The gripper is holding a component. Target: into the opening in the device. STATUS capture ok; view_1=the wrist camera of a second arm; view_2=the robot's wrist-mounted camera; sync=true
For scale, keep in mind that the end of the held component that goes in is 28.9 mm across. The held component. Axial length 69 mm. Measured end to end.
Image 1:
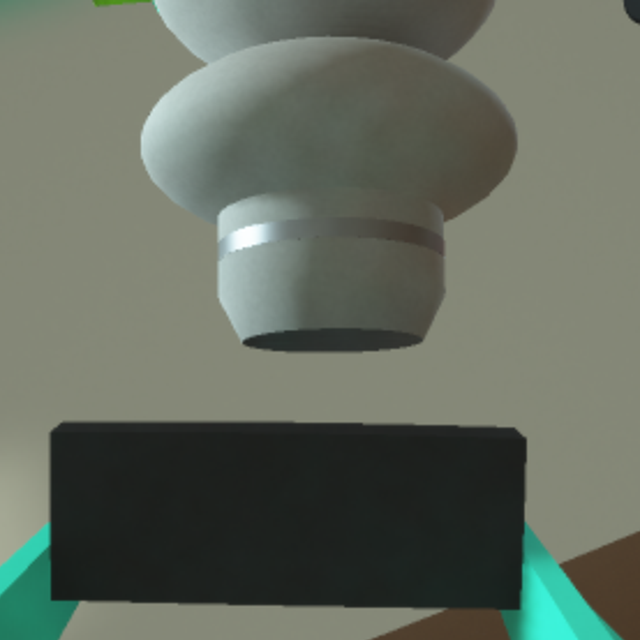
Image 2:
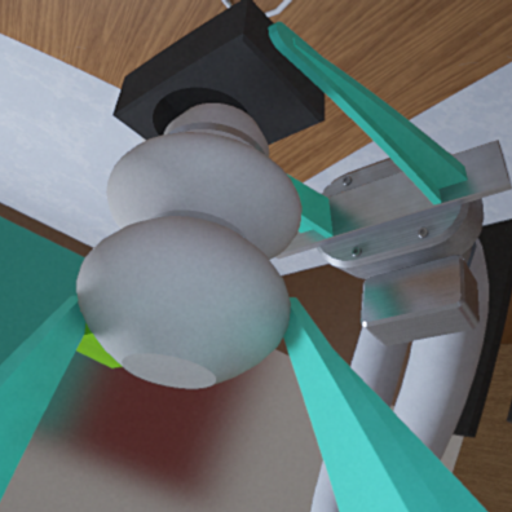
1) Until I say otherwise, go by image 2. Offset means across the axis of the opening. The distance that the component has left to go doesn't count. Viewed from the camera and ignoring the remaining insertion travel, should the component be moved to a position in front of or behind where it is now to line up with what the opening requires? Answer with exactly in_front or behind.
behind

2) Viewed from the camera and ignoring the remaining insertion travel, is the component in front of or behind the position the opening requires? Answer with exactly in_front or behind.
in_front

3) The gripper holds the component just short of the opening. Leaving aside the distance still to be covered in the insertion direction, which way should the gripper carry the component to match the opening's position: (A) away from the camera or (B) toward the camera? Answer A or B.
A

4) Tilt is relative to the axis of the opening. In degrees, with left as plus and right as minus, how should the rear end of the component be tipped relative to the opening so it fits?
-3°

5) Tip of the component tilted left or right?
Right

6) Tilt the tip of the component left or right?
Left

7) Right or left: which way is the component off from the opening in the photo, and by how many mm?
Right, 5.3 mm

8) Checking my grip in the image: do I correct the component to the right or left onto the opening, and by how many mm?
Left, 5.3 mm
